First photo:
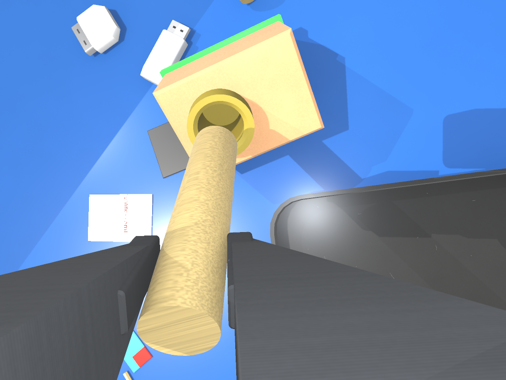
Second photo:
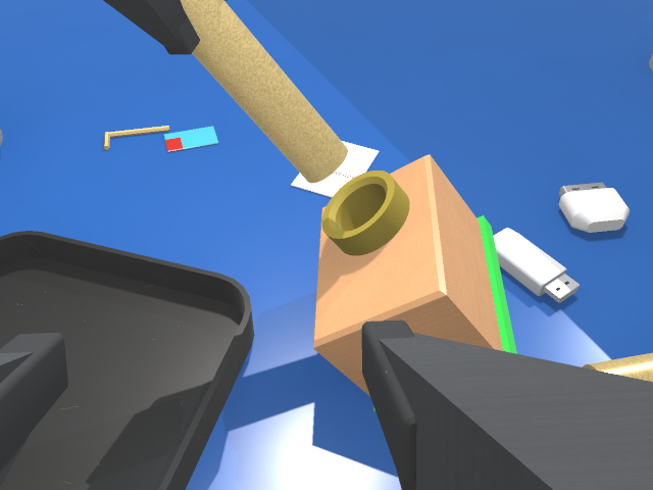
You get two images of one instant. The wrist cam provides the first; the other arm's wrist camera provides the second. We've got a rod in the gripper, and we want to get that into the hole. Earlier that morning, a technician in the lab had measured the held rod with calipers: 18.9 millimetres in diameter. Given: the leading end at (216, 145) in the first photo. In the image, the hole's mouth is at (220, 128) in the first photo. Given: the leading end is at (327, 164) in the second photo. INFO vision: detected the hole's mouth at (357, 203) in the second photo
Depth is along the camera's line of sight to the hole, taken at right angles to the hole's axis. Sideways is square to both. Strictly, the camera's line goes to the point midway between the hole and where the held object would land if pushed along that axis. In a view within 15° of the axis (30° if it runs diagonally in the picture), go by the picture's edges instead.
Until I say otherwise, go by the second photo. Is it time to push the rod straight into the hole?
Not yet. Tilt the rod's back end 6° toward the camera, pivoting on its leading end. Shift the rod 1.8 mm toward the camera. Then push it straight in.
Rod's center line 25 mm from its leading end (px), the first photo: (210, 175)
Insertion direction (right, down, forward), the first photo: [-0.08, -0.50, 0.86]
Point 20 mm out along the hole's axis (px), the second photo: (326, 169)
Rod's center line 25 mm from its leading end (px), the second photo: (283, 114)
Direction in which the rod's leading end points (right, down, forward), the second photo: [0.61, 0.64, 0.47]
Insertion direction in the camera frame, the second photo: [0.58, 0.59, 0.56]
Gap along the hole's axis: 20.5 mm
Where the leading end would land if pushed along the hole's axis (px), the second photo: (358, 199)
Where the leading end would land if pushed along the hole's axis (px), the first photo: (216, 129)
